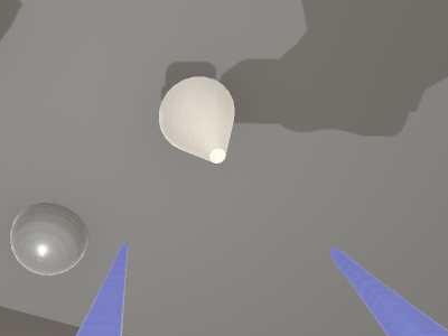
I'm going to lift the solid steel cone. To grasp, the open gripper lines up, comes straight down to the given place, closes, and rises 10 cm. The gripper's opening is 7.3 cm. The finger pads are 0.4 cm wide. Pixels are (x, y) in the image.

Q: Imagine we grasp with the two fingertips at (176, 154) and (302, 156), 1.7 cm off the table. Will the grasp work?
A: No.
